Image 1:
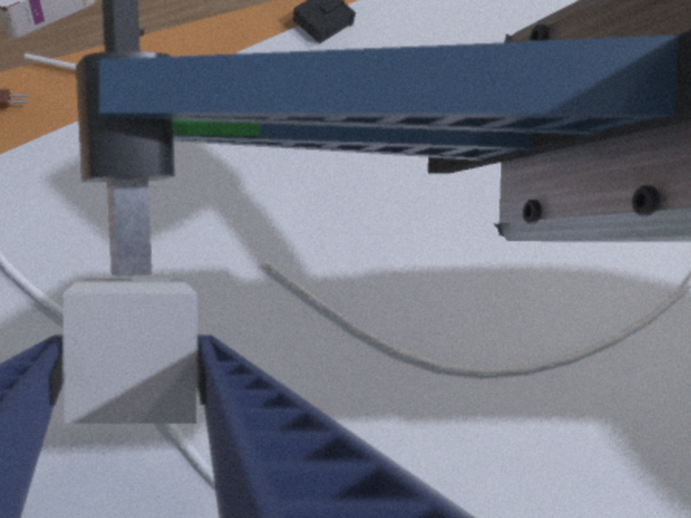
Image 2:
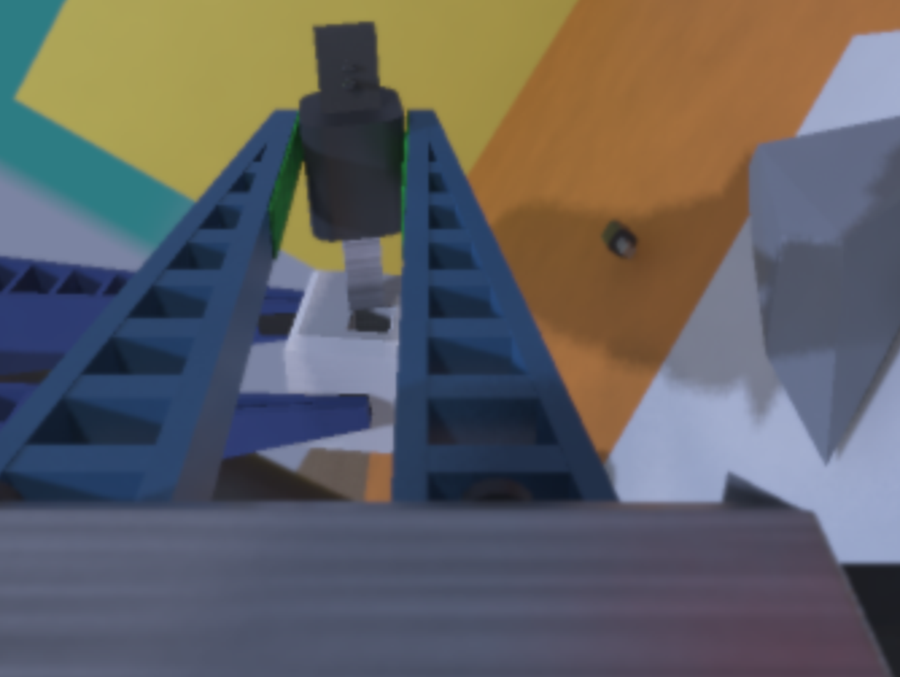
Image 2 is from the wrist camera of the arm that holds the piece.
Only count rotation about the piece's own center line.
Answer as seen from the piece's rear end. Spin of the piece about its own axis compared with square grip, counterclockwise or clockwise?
Counterclockwise

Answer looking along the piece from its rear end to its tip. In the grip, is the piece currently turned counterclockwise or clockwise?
Counterclockwise
